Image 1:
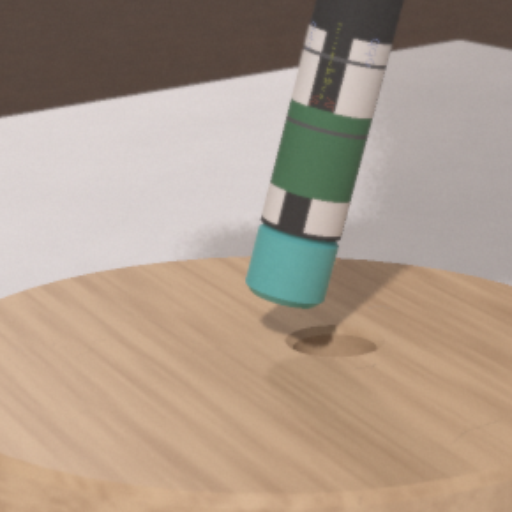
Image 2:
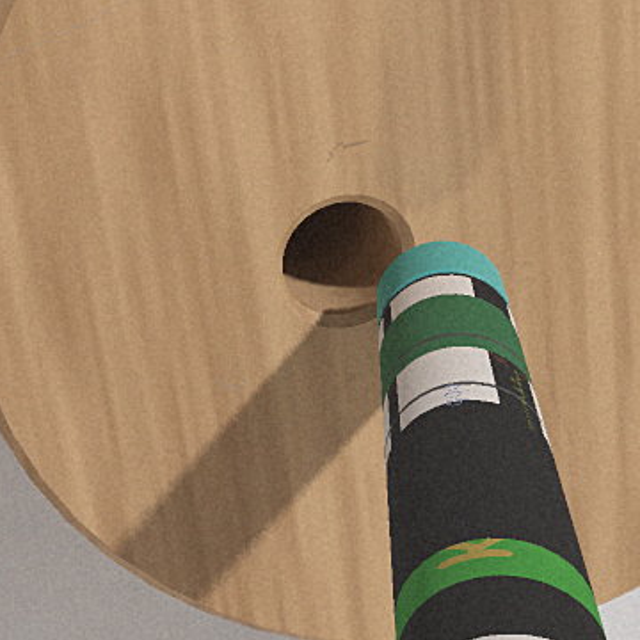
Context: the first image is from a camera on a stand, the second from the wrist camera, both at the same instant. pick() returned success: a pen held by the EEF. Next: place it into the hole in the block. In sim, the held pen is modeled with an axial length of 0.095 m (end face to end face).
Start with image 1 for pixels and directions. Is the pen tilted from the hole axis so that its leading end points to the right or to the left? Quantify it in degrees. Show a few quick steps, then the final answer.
Leading end at [282, 297]
30 mm back along its center line: [340, 75]
If it were straight, that would be at [282, 71]
The difference has a component of 57.7 px to the right
At about 7.91 px/mm, that's 57.7 / 7.91 = 7.3 mm
Its back end leans asin(7.3 / 30) = 14° that way, so its leading end points to the left
So: 14° left
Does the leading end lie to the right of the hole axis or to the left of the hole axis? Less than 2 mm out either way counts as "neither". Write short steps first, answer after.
Leading end at [282, 297], hole at [334, 340]
Gap along the axis ≈ 6.3 mm
Pushed straight in, it lands at [282, 342]
Its miss has a component of 52.0 px to the left
Scale that way ≈ 7.57 px/mm
Offset = 52.0 / 7.57 = 6.9 mm
So: left
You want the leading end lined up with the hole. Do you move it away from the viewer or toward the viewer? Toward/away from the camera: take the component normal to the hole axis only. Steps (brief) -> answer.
Image 1: leading end at [282, 297], hole at [334, 340]
Image 2: leading end at [438, 294], hole at [344, 262]
Let g be the gap along the axis, d the offset away from image 1's camera, and s the offset to the right in image 1
s ≈ -6.9 mm
In image 1 it looks 5.6 mm out along the axis: 0.95 g + 0.32 d = 5.6
In image 2 it looks 4.5 mm across the axis (right is positive): -0.84 d - 0.54 s = 4.5
Solving: g = 6.2 mm, d = -0.9 mm
So: away
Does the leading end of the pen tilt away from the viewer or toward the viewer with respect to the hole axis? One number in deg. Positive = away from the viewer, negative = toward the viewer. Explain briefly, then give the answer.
If it were straight, the pen would be seen about 72° from end-on
It's seen about 77° from end-on
Its back end leans 77 - 72 = 5° away from the viewer, so its leading end points toward the viewer
So: -5
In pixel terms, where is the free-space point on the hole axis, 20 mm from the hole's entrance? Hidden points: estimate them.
[336, 194]
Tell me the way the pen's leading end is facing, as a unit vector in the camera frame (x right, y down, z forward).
[-0.22, 0.94, 0.28]
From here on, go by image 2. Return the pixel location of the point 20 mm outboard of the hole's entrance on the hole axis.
[410, 341]
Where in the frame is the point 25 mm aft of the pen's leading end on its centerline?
[458, 409]
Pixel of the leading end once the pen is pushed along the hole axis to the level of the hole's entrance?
[417, 271]
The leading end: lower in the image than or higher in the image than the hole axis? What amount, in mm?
0.9 mm lower
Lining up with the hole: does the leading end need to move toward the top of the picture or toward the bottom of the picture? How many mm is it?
0.9 mm up
